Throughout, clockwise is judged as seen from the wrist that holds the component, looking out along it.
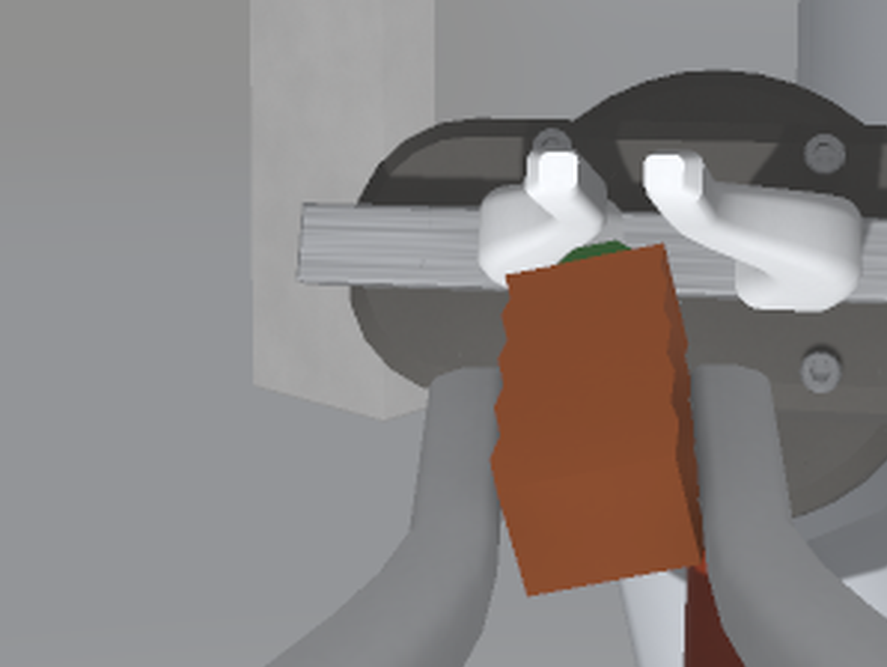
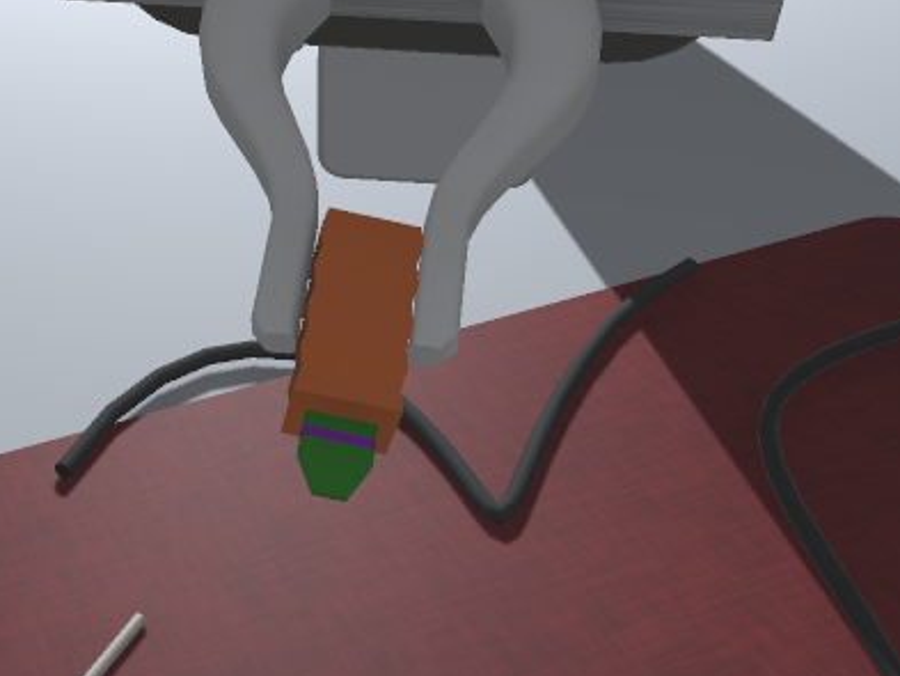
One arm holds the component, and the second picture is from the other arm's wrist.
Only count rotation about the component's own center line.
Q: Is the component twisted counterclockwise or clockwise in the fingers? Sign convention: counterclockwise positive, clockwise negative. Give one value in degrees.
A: 11.9
